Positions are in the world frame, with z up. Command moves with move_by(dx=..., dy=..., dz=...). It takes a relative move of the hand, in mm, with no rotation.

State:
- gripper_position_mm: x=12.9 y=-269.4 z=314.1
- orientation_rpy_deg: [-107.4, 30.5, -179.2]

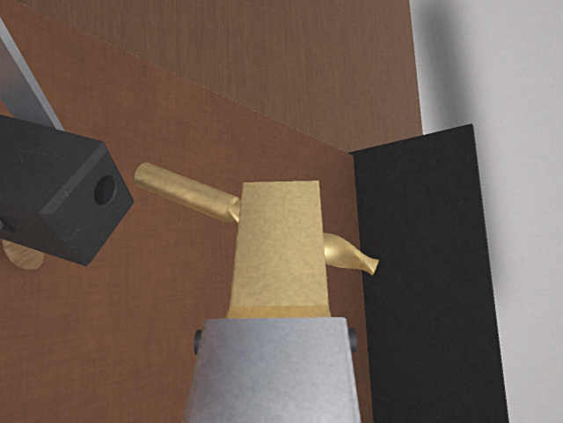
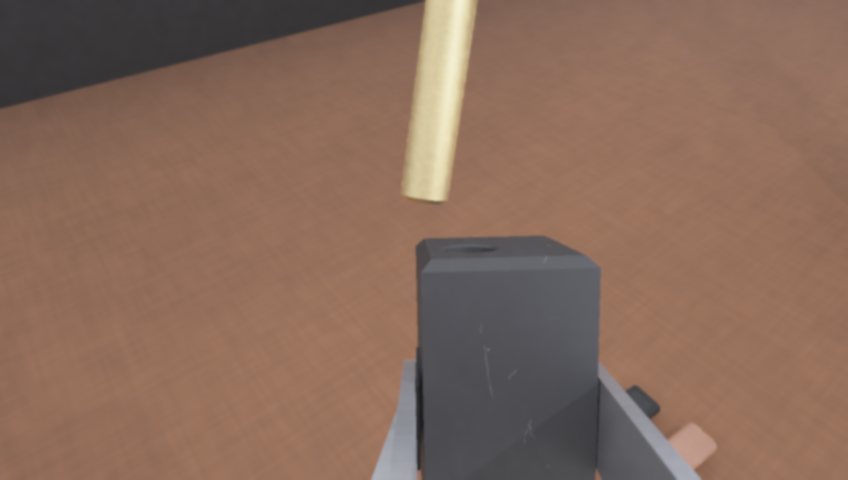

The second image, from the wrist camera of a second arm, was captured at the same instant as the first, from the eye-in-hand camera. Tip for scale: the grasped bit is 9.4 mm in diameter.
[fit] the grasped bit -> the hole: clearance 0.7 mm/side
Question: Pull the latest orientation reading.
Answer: [-107.4, 30.5, -179.2]
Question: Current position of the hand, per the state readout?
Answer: x=12.9 y=-269.4 z=314.1
